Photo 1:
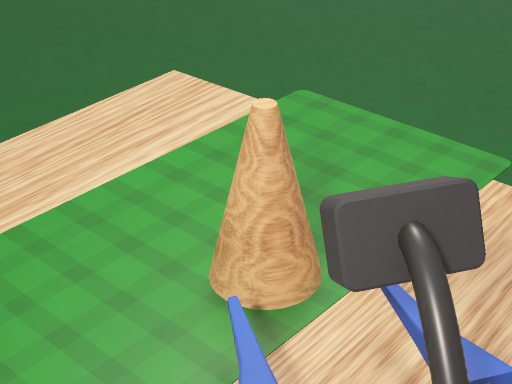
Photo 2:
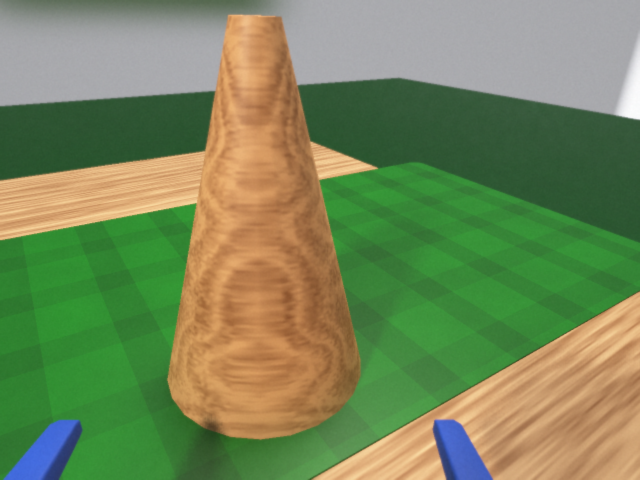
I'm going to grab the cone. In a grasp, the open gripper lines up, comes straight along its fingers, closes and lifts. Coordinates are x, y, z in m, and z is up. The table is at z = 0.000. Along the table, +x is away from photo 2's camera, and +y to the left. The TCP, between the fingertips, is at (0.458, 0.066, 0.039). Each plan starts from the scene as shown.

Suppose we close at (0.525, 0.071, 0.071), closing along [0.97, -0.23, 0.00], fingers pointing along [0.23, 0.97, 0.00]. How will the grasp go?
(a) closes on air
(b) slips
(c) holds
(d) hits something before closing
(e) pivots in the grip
c

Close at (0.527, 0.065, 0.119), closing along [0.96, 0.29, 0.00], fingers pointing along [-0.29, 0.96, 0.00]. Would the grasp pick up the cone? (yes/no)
no

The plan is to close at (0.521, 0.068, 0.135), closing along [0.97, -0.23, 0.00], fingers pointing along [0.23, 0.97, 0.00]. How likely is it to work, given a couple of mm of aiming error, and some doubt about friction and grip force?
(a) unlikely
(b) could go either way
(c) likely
a

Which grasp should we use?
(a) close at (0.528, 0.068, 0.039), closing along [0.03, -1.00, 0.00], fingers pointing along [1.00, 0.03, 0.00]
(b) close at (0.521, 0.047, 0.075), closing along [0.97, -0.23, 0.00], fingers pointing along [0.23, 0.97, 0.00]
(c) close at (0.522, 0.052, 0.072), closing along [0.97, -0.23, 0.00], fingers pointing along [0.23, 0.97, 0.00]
(a)

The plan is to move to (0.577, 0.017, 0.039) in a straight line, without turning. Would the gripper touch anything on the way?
Yes
